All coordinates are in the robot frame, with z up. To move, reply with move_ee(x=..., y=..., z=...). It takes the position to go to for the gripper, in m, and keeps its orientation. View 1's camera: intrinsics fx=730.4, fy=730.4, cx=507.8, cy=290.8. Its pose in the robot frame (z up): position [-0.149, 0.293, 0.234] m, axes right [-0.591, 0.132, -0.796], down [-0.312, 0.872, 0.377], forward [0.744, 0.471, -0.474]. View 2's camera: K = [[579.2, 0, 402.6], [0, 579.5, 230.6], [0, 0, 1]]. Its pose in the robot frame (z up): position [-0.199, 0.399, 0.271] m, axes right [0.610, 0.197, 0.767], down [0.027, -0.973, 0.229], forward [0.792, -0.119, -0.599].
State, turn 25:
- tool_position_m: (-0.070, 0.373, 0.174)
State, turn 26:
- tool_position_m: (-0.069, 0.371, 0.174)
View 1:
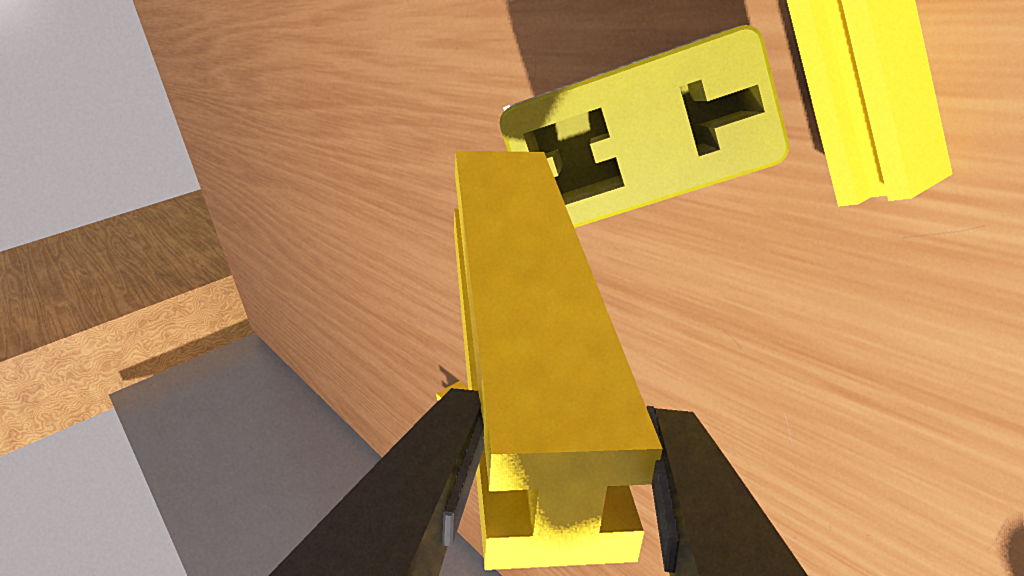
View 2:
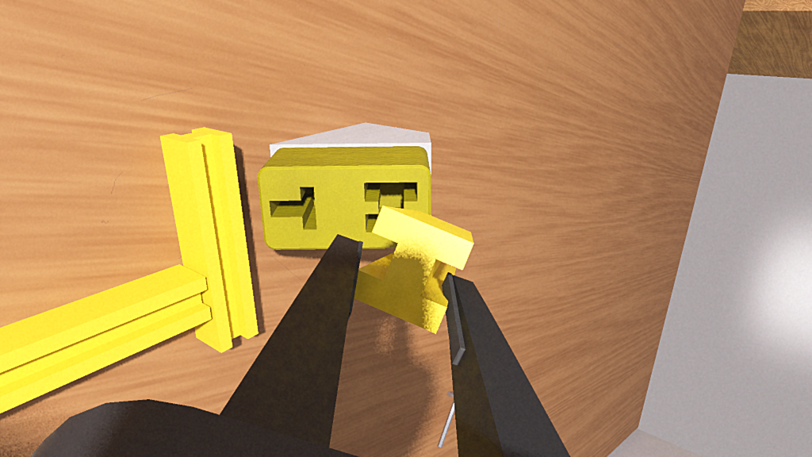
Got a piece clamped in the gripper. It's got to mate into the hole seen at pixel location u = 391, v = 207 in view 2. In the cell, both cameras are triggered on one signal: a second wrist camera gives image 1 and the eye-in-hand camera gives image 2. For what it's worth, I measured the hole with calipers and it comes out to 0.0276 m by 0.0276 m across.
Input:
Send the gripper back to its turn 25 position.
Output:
move_ee(x=-0.070, y=0.373, z=0.174)
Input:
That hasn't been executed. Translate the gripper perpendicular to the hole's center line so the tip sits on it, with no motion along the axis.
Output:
move_ee(x=-0.082, y=0.368, z=0.158)
